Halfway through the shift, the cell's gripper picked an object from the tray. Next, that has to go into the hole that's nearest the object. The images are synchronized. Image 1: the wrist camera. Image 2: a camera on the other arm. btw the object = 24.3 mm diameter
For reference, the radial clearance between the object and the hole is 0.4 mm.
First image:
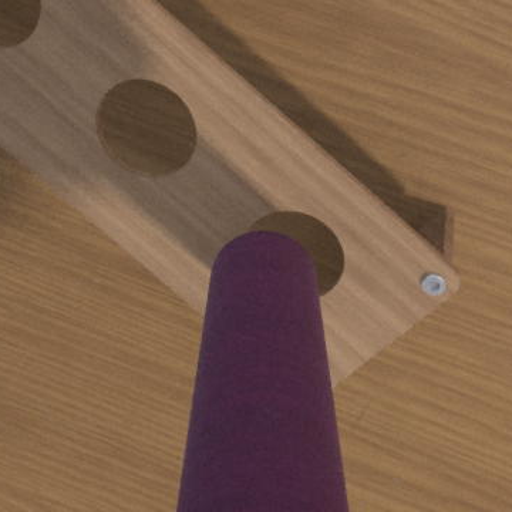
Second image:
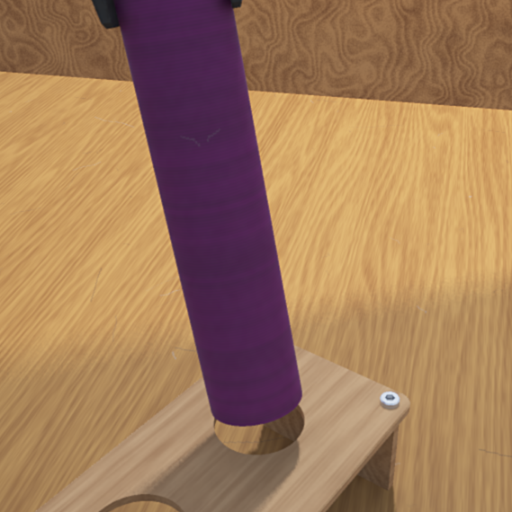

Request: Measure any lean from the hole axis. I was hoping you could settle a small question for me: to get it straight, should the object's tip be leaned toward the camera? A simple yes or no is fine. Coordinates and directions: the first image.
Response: Yes

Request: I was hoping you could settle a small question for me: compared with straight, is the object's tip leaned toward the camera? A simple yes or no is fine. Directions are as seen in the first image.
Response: No

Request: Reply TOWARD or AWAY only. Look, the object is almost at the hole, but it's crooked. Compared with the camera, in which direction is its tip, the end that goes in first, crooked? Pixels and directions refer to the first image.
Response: AWAY

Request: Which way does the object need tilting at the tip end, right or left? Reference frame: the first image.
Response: Right

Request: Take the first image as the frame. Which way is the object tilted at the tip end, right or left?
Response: Left

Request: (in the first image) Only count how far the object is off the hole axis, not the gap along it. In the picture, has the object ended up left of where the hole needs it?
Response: Yes

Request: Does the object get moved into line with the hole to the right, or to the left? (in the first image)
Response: right

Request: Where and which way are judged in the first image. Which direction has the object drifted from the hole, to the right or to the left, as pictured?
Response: It has drifted to the left.
